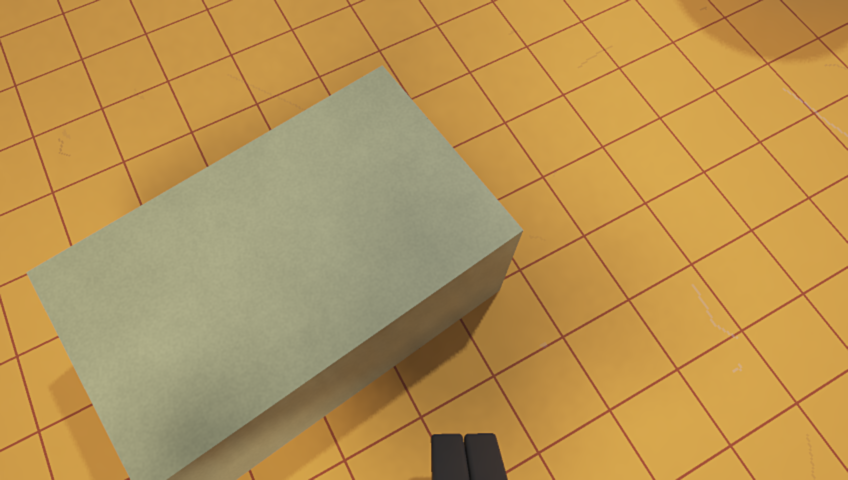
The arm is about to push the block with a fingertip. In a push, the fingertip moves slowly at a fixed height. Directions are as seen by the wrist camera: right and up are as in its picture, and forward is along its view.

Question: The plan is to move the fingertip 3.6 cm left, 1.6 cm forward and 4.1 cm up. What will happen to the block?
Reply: It slides, and turns counterclockwise by about 5° (seen from above).
